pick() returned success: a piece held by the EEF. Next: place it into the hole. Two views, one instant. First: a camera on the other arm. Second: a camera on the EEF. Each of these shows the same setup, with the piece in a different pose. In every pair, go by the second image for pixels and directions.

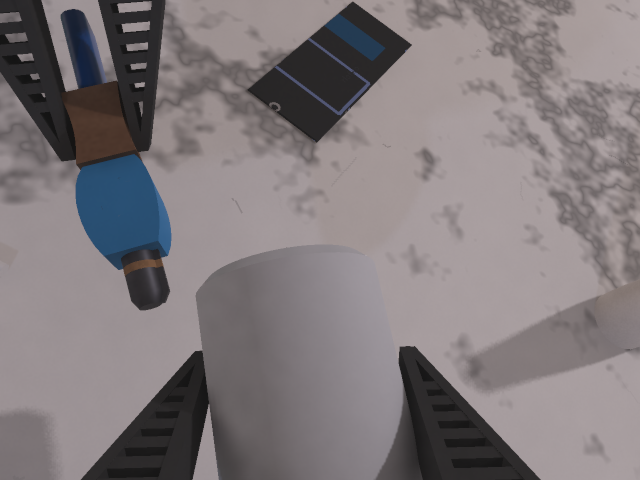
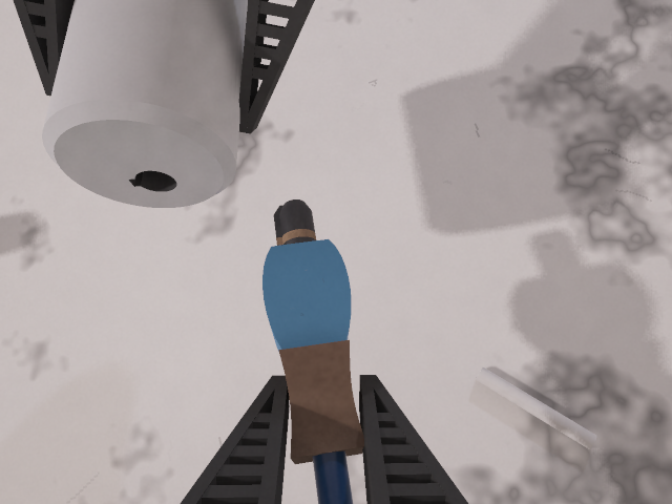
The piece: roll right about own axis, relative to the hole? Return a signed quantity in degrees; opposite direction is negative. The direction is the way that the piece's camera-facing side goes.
+7

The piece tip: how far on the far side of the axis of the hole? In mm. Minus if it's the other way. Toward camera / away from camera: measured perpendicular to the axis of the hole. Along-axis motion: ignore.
+2.7
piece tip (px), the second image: [294, 205]
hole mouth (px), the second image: [156, 181]
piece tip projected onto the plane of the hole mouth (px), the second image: [294, 202]
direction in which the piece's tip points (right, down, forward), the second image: [-0.15, -0.90, 0.40]
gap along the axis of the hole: 0.8 mm

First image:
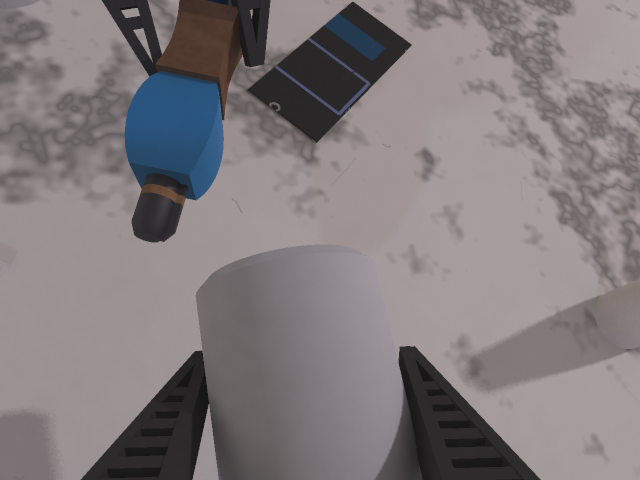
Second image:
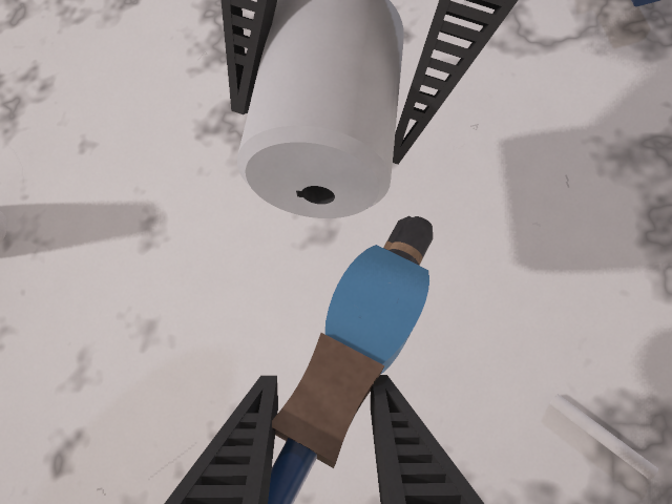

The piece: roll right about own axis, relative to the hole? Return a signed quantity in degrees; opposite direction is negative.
+6

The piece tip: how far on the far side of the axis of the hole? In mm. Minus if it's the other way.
-8.9
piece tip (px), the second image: [422, 223]
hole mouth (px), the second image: [318, 195]
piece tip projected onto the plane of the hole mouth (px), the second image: [424, 185]
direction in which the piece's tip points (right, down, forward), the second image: [0.47, -0.80, 0.37]
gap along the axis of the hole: 9.8 mm

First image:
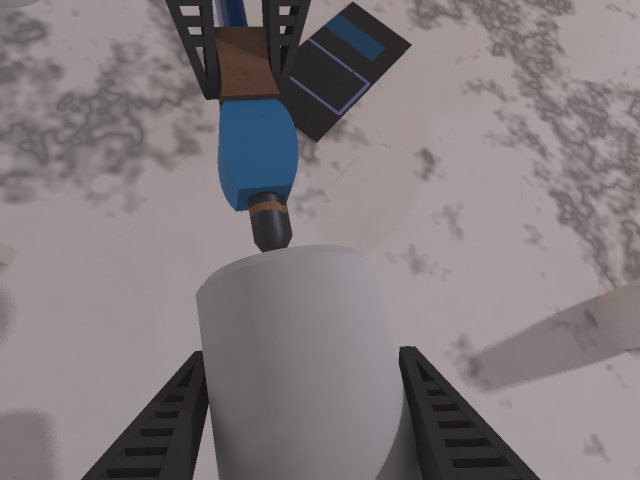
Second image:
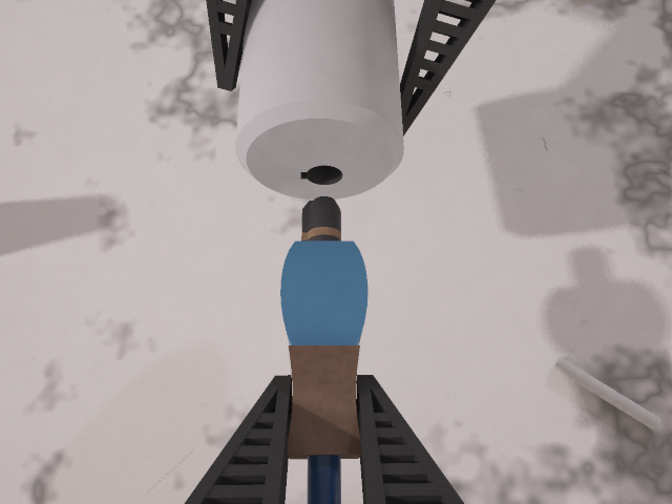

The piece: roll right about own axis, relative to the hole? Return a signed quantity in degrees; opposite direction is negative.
0

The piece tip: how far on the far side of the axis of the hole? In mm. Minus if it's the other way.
0.0
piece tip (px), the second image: [324, 201]
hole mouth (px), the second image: [324, 175]
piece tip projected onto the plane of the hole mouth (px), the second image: [324, 175]
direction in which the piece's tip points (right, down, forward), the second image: [-0.01, -0.92, 0.39]
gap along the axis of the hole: 6.7 mm
